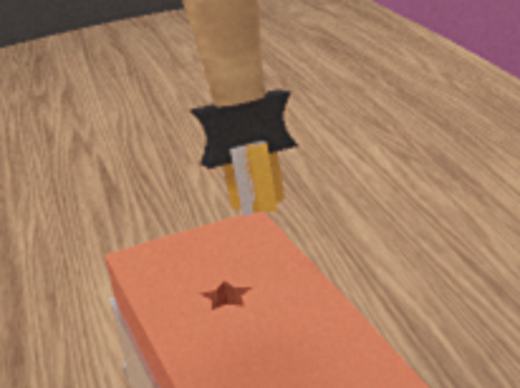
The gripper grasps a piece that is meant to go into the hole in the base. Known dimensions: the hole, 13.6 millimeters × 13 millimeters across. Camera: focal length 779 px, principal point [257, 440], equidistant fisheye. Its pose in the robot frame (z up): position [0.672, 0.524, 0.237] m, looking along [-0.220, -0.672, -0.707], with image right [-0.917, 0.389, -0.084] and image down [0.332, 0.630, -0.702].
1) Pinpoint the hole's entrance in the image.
[226, 295]
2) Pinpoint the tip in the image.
[258, 206]
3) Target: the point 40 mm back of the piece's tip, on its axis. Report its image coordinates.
[226, 26]
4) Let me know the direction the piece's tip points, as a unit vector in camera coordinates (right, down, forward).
[0.16, 0.80, 0.57]
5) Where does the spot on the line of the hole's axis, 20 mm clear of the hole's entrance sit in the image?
[216, 225]
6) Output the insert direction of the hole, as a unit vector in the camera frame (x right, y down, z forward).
[0.08, 0.70, 0.71]
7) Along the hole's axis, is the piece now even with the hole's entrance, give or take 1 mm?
no
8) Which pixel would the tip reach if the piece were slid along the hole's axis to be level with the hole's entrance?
[268, 312]
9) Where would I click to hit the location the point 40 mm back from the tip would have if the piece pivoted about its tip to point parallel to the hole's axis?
[241, 29]
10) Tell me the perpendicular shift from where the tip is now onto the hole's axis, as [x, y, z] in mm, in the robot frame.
[6.3, -12.0, 0.0]
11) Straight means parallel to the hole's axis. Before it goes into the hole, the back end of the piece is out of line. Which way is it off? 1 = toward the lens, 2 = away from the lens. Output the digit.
2
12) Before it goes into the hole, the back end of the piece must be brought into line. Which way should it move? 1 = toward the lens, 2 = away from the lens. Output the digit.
1
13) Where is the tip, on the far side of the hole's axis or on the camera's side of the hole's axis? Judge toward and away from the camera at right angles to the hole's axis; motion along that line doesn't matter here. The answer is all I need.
camera's side
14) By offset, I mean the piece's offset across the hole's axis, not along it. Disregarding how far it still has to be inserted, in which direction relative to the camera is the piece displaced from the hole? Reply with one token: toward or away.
toward
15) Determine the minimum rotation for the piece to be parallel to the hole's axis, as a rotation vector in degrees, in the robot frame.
[-11, 0, 0]
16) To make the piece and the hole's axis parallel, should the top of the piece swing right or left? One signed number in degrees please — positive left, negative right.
-4
